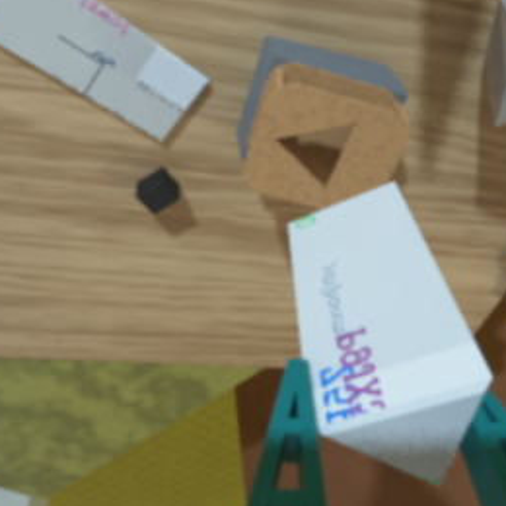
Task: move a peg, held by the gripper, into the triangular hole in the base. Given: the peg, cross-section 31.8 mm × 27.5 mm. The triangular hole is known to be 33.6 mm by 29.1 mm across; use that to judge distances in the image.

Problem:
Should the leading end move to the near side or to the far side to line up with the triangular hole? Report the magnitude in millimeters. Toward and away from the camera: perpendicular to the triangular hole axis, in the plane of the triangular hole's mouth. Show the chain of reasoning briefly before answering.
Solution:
Leading end at (350, 225), triangular hole at (318, 151)
Gap along the axis ≈ 68.4 mm
Pushed straight in, it lands at (331, 122)
Its miss has a component of 26.1 px to the near side
Scale that way ≈ 2.17 px/mm
Offset = 26.1 / 2.17 = 12.0 mm
Final answer: 12.0 mm to the far side
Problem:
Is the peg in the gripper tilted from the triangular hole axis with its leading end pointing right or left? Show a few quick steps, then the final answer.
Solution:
Leading end at (350, 225)
50 mm back along its center line: (389, 355)
If it were straight, that would be at (376, 366)
The difference has a component of 13.6 px right
At about 4.85 px/mm, that's 13.6 / 4.85 = 2.8 mm
Its rear end leans asin(2.8 / 50) = 3° that way, so its leading end points left
Final answer: left
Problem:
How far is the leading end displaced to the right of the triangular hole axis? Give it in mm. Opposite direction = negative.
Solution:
+6.8
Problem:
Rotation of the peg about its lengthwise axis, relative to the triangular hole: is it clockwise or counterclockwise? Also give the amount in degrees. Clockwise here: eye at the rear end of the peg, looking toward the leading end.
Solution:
12 degrees counterclockwise
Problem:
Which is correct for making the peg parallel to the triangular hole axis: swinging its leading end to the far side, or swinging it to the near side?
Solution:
near side
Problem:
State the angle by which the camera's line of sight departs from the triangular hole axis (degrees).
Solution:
29
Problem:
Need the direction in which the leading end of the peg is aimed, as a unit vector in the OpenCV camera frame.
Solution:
[0.03, -0.54, 0.84]
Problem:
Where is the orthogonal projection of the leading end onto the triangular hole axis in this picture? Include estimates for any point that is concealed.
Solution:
(332, 258)
